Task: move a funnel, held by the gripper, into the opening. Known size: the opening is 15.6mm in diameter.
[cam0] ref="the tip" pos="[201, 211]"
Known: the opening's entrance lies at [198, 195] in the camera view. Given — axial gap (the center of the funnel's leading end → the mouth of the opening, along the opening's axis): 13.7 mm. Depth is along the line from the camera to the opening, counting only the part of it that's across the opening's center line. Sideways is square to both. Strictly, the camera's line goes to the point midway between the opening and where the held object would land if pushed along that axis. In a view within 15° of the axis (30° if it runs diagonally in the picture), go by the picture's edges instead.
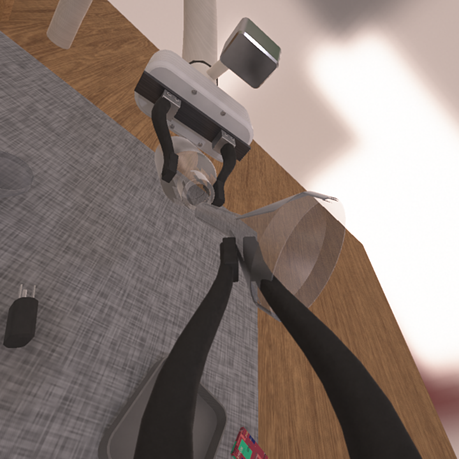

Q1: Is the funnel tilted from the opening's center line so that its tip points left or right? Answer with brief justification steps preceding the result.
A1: Tip at [201, 211]
50 mm back along its center line: [263, 239]
If it were straight, that would be at [222, 249]
The difference has a component of 41.5 px right
At about 2.03 px/mm, that's 41.5 / 2.03 = 20.4 mm
Its tail end leans asin(20.4 / 50) = 24° that way, so its tip points left
Final answer: Left
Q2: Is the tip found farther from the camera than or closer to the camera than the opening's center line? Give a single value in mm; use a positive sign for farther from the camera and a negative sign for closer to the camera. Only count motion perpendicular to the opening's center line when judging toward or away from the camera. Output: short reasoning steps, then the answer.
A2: Tip at [201, 211], opening at [198, 195]
Gap along the axis ≈ 13.7 mm
Pushed straight in, it lands at [197, 203]
Its miss has a component of 6.9 px farther from the camera
Scale that way ≈ 1.41 px/mm
Offset = 6.9 / 1.41 = 4.9 mm
Final answer: 4.9
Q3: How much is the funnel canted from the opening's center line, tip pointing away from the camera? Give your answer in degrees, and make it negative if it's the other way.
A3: -13
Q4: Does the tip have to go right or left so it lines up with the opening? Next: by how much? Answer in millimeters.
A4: 3.0 mm right
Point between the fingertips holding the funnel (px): [239, 245]
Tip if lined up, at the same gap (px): [202, 202]
